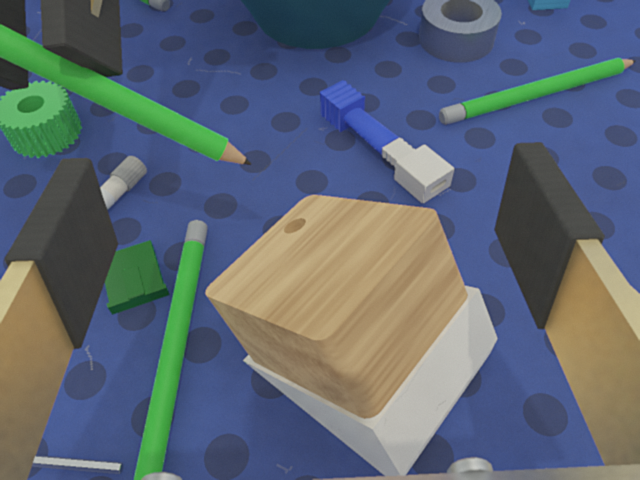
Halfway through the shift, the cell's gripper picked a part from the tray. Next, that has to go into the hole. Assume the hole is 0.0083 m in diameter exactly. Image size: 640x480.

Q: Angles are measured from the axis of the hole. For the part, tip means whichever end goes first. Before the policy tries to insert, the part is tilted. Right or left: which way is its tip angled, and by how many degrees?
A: Right, 34 degrees
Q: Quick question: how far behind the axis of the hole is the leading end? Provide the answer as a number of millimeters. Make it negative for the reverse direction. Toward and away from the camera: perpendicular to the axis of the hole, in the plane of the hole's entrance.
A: 3.5
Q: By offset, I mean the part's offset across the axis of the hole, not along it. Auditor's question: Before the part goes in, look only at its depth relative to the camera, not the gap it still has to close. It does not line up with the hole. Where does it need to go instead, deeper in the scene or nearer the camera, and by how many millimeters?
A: Nearer the camera, 3.5 mm
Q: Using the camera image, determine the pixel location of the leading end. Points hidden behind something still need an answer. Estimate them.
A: (250, 164)
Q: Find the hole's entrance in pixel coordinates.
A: (294, 225)
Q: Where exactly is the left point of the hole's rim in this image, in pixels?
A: (284, 231)
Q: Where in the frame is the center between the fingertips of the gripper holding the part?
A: (35, 70)
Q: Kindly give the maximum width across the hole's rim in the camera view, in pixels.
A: 24 px
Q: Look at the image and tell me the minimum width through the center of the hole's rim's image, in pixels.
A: 11 px
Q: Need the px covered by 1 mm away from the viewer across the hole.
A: 1.4
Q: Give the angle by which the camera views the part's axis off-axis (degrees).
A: 77°
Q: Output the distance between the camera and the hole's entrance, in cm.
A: 19.2 cm
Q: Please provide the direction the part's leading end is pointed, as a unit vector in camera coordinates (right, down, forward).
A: [0.84, 0.38, 0.39]
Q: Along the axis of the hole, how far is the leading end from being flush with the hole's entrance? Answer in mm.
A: 25.4 mm
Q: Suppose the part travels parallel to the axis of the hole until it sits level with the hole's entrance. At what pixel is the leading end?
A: (285, 225)
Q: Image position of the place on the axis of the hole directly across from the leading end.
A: (260, 163)
